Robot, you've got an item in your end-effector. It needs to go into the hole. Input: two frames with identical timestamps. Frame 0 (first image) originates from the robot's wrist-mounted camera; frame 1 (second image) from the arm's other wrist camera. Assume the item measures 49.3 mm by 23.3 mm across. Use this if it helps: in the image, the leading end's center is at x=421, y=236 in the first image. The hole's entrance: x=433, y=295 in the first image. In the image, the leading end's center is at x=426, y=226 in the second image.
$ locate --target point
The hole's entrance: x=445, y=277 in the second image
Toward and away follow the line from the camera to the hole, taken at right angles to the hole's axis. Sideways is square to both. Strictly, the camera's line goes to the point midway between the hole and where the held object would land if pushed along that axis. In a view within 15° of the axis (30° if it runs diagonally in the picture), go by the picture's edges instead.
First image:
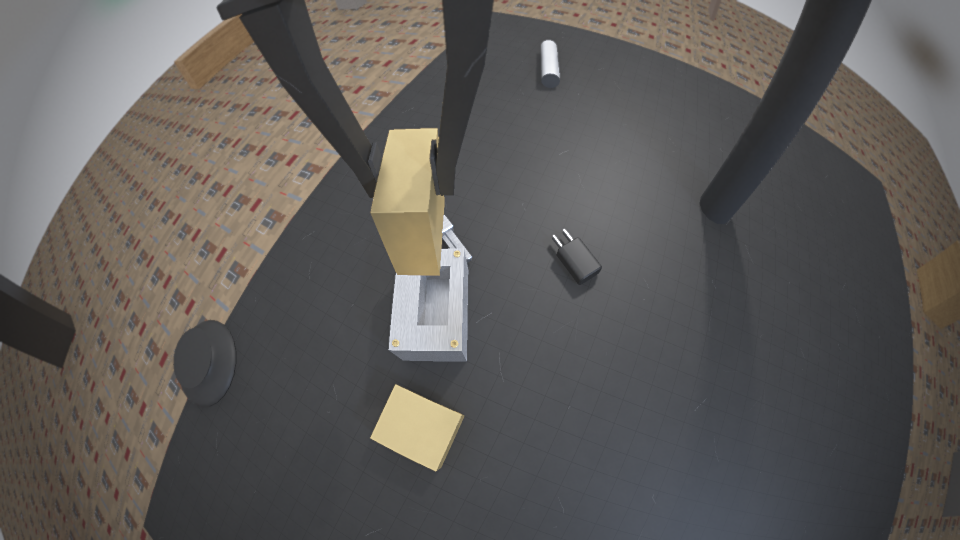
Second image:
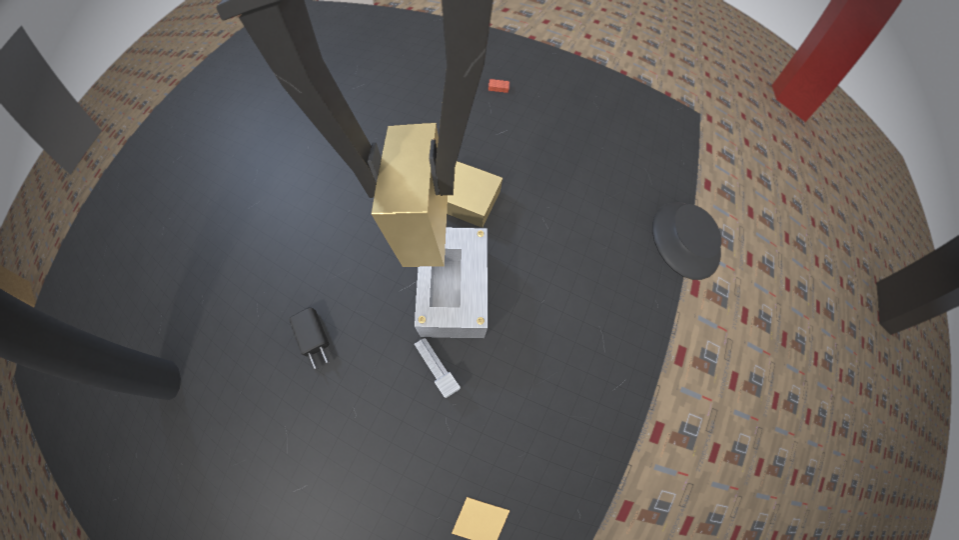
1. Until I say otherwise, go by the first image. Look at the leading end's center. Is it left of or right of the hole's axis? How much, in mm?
Right, 8.2 mm
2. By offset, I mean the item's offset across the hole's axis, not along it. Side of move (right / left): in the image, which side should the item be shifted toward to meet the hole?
Left
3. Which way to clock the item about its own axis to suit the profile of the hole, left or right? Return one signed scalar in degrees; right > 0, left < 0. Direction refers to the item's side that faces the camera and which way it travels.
0
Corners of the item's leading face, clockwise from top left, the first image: x=406, y=201, x=444, y=201, x=439, y=275, x=397, y=275
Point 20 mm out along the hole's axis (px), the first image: x=429, y=285
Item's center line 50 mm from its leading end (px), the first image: x=408, y=178
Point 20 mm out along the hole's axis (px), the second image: x=444, y=267
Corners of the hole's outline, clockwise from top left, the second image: x=432, y=248, x=461, y=249, x=460, y=307, x=429, y=306
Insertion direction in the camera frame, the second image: [-0.05, 0.38, 0.92]
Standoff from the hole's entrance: 86.4 mm
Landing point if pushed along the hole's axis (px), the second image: x=435, y=279
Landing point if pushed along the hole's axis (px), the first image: x=444, y=292
